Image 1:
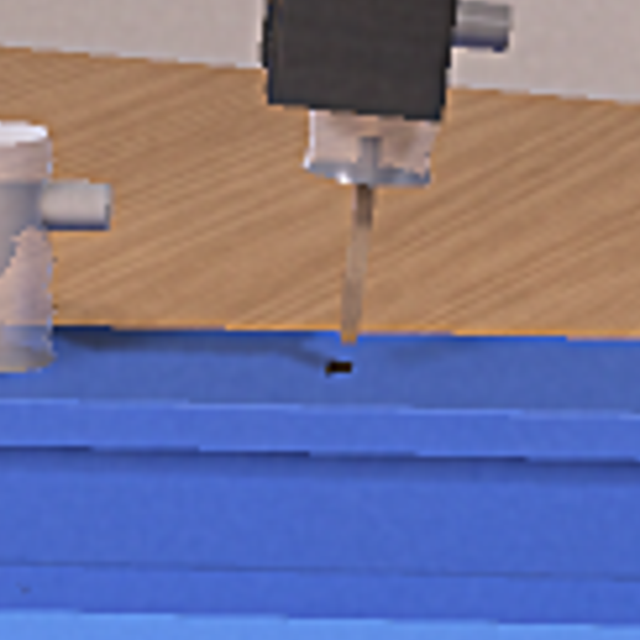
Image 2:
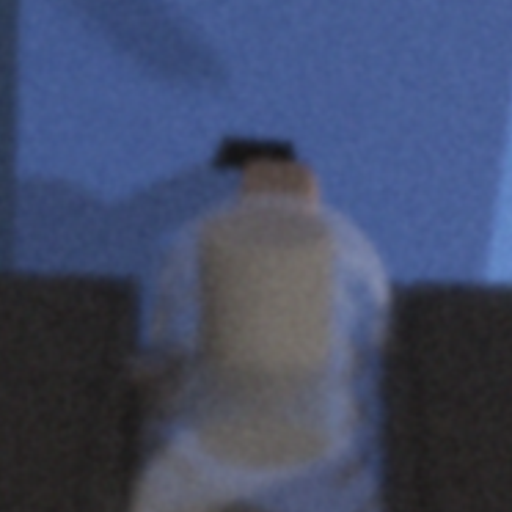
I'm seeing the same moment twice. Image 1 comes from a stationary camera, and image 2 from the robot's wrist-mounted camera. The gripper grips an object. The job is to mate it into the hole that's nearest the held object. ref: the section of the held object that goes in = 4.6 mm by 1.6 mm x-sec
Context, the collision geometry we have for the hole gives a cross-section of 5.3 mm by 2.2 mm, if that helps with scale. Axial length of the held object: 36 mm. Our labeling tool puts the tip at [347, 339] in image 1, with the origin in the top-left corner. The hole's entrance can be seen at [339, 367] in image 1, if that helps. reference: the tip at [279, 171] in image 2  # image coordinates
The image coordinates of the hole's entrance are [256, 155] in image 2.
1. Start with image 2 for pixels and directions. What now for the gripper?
Tilt the object's back end 6° away from the camera, pivoting on its tip. Twist it 4° clockwise, as seen from its back end. Shift the object 1.3 mm left and 0.6 mm away from the camera. Then slide it straight in.
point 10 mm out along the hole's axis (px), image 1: [341, 258]
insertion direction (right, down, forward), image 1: [-0.01, 0.95, 0.31]
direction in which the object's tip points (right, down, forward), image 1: [-0.11, 0.95, 0.28]
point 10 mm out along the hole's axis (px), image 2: [254, 247]
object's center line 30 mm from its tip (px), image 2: [263, 451]
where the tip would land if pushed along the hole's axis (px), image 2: [279, 146]
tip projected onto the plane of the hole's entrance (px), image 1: [346, 370]
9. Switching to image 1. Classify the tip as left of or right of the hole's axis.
right
